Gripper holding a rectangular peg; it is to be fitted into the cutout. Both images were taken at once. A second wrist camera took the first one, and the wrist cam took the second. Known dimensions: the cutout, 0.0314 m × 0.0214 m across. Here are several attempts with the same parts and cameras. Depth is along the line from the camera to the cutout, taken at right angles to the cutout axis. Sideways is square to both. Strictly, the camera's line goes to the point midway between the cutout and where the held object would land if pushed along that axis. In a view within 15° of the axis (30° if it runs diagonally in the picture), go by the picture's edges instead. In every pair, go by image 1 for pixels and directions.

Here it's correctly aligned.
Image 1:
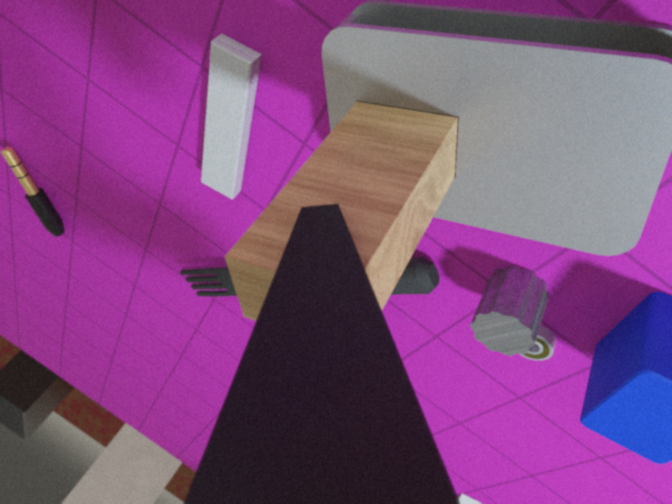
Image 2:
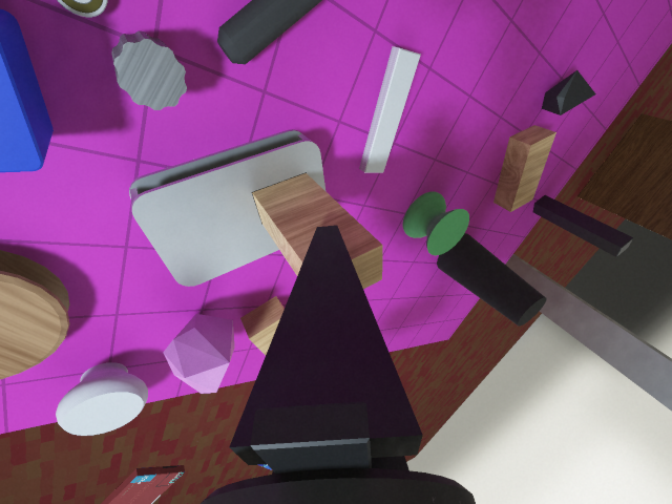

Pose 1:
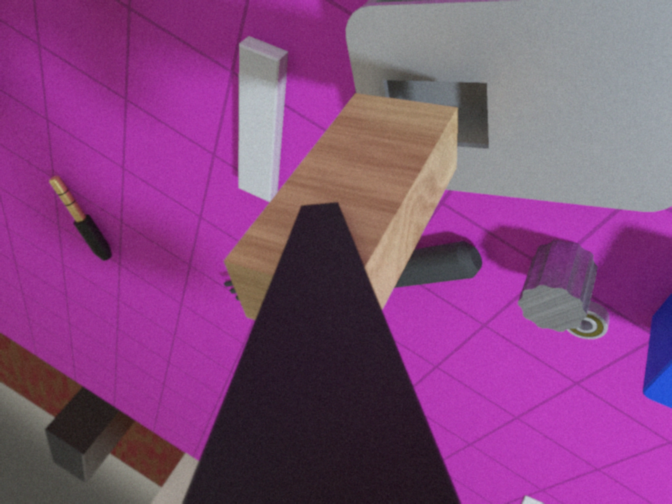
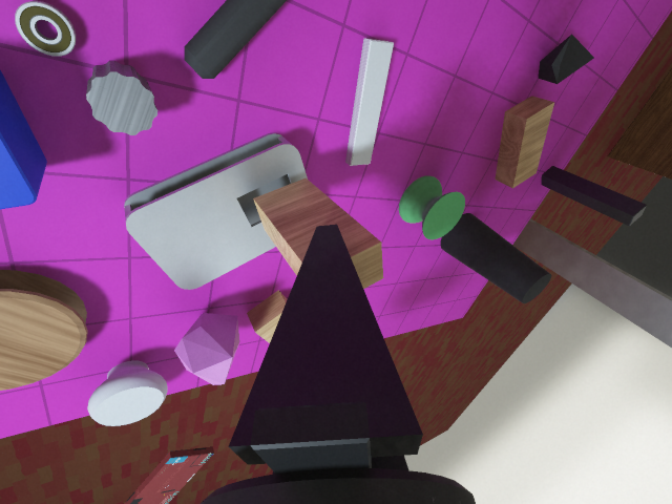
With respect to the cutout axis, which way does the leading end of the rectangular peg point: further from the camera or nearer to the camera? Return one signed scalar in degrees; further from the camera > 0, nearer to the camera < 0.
-3
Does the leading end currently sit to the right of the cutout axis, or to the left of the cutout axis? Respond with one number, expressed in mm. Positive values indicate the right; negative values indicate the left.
-4.6
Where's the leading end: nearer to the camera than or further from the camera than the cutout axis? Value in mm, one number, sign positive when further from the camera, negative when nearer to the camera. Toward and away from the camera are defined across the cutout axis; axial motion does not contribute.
3.5
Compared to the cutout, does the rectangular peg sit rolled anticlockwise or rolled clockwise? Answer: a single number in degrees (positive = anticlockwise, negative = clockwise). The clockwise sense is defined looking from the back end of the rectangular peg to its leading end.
-5
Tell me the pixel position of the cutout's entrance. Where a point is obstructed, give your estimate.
[436, 114]

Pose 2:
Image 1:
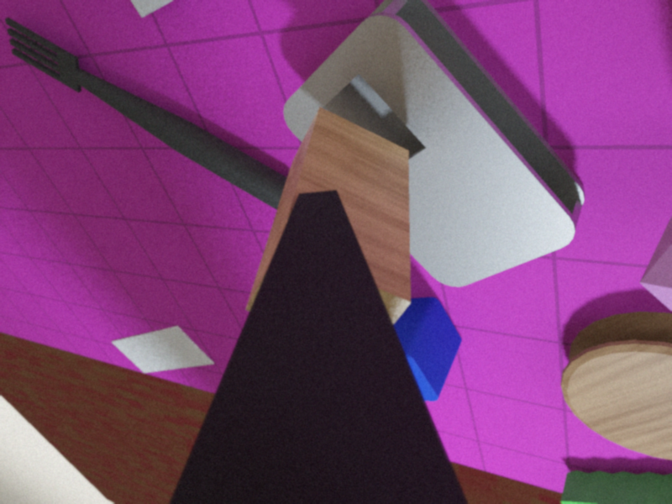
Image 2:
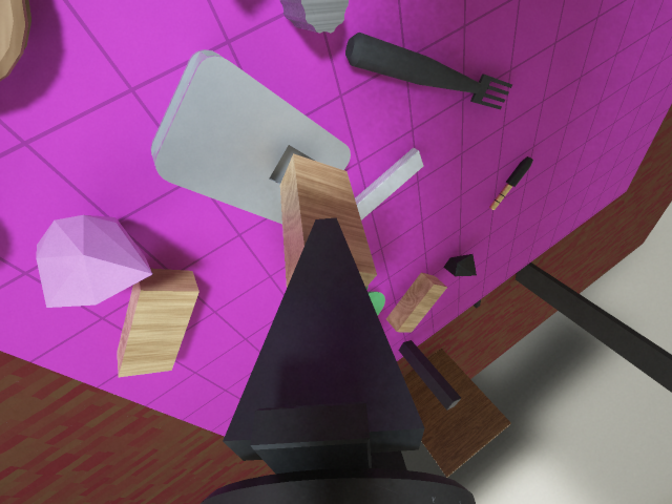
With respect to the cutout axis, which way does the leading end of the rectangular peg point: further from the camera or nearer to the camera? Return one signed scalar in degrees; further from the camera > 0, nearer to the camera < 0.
18
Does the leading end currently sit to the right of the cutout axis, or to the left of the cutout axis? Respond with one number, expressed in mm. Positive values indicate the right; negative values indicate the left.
-0.3
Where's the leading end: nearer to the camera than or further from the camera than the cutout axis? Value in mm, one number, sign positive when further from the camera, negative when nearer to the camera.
3.2
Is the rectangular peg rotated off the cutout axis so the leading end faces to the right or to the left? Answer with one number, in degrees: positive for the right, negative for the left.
-13
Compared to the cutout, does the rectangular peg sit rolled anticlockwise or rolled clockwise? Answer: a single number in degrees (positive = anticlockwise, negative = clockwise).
16
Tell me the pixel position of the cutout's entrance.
[372, 128]

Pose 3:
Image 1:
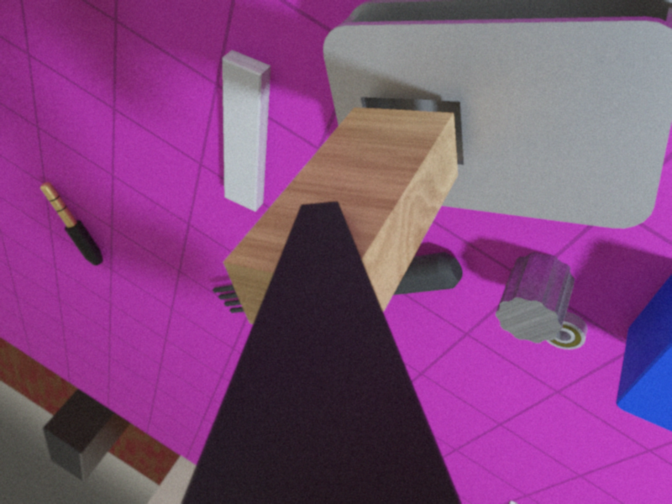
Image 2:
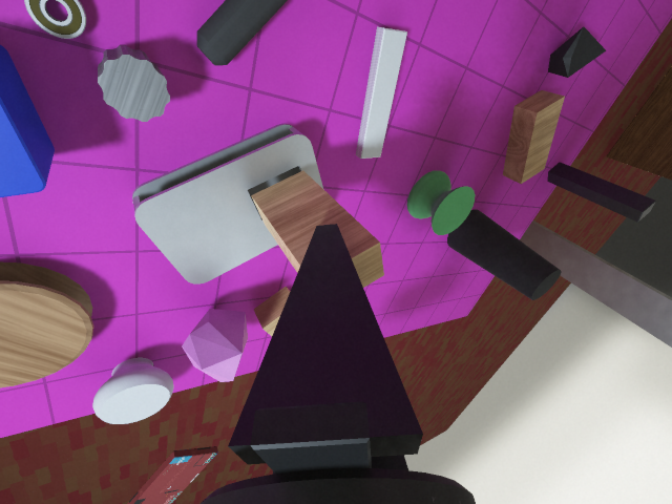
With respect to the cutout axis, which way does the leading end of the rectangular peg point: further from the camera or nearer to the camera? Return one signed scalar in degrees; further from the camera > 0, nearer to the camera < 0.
0
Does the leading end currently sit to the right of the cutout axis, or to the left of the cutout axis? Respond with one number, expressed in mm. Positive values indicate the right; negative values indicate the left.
0.2
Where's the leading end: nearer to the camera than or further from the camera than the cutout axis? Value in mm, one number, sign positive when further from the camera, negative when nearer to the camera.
-0.2
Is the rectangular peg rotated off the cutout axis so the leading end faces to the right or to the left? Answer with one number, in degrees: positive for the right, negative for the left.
0
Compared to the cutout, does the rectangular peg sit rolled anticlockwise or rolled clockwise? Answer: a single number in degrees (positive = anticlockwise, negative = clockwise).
0
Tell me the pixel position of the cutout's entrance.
[412, 130]

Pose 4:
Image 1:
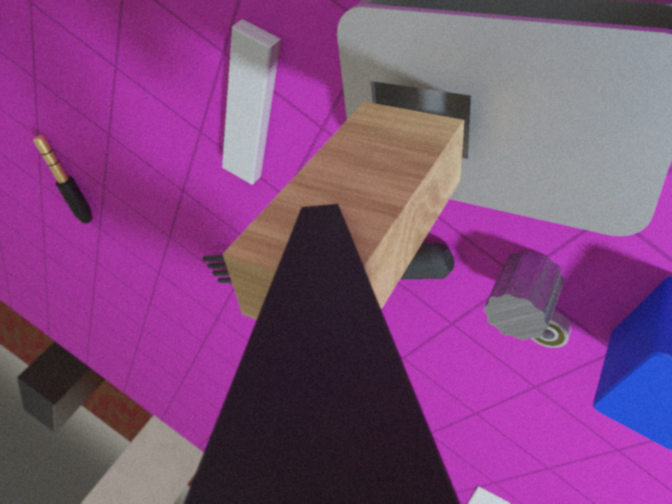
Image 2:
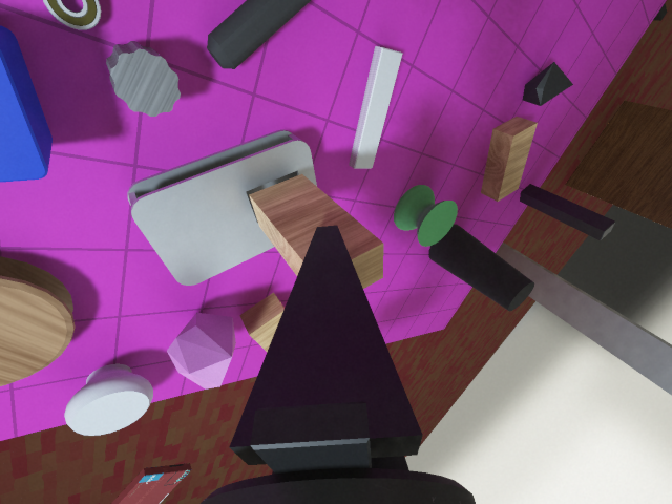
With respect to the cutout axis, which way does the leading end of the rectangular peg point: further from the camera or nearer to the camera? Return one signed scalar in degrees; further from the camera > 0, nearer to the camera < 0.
0
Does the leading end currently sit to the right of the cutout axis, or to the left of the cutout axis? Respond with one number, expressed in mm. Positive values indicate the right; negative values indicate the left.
2.2
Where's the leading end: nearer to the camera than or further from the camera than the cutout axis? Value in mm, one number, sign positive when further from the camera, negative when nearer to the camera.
1.5
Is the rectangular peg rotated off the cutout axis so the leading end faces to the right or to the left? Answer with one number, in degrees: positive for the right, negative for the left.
0
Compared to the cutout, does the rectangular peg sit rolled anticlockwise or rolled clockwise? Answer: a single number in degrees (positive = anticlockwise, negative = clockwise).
-1
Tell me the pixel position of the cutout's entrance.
[419, 120]

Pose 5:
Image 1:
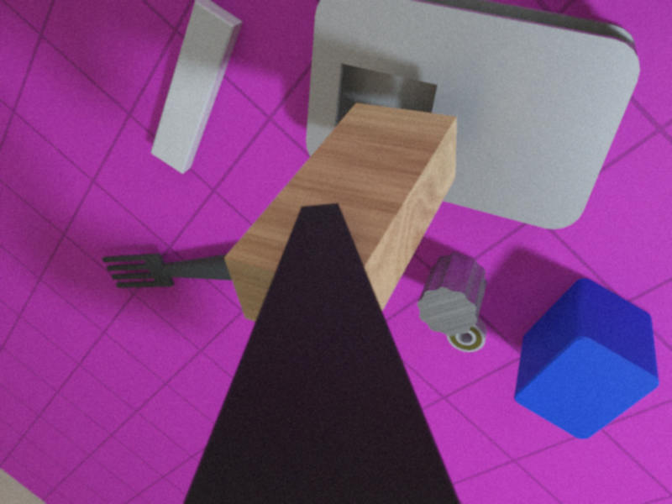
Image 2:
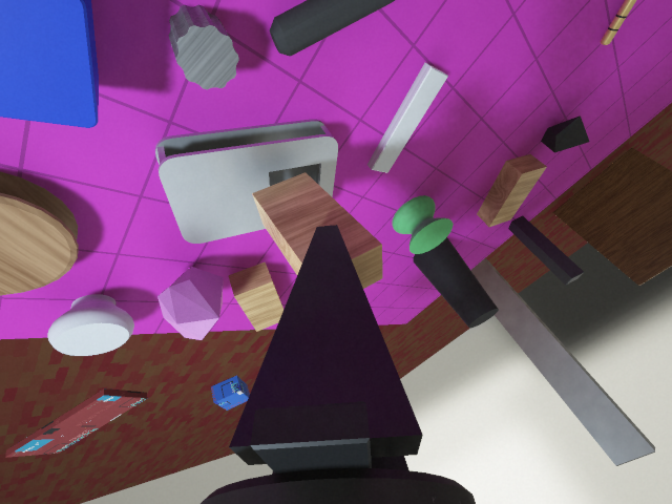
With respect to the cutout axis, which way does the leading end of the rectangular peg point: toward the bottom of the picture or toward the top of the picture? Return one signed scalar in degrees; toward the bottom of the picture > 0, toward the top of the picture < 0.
-11
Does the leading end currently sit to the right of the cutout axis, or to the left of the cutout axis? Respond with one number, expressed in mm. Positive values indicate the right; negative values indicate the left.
11.6
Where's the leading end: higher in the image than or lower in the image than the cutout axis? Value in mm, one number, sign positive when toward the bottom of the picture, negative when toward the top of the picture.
3.9
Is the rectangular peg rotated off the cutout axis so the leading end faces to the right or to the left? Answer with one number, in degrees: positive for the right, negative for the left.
6
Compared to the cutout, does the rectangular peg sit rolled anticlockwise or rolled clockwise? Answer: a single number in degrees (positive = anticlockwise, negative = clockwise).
9
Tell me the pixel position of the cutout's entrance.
[383, 106]
